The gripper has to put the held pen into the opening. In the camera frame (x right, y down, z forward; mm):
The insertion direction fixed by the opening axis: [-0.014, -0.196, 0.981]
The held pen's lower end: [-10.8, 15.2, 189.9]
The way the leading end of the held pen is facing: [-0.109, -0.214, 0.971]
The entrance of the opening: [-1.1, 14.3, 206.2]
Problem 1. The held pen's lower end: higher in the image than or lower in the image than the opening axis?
Higher

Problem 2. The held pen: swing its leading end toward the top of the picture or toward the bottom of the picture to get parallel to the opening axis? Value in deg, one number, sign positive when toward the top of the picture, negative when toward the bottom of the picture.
-1

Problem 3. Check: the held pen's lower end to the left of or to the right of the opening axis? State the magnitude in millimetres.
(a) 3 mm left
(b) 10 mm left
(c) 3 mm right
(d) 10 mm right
b
